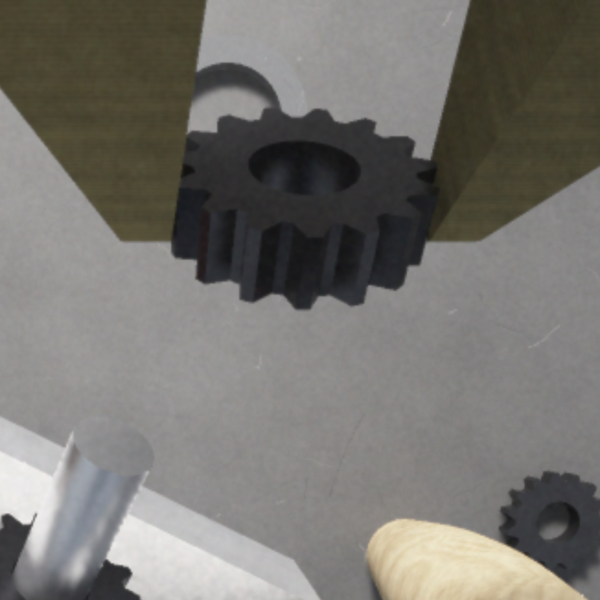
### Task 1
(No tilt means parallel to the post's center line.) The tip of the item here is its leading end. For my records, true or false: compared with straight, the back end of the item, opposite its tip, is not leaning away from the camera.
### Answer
True
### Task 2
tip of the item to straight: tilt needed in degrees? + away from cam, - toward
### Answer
-8°
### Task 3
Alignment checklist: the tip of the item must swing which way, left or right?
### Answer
left
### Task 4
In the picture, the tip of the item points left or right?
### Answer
right
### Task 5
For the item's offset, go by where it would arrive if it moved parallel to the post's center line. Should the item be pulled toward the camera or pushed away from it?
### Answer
pulled
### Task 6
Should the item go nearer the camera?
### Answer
Yes
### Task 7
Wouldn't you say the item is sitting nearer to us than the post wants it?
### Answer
No
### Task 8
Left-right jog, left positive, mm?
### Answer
7.6 mm
